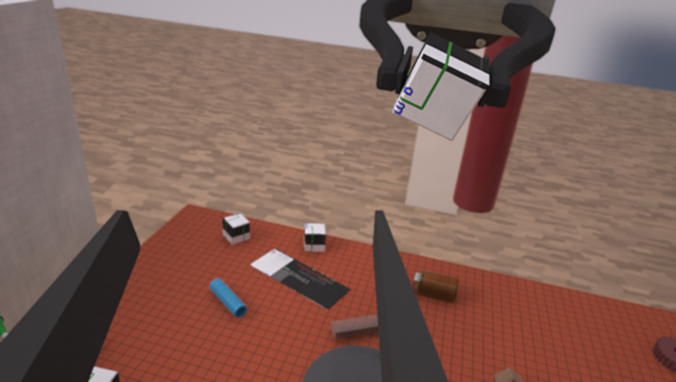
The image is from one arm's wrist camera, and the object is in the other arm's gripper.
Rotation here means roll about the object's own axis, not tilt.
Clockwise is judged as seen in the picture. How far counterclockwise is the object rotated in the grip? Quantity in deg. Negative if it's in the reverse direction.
-18.5
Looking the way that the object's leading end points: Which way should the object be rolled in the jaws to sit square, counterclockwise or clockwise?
Clockwise
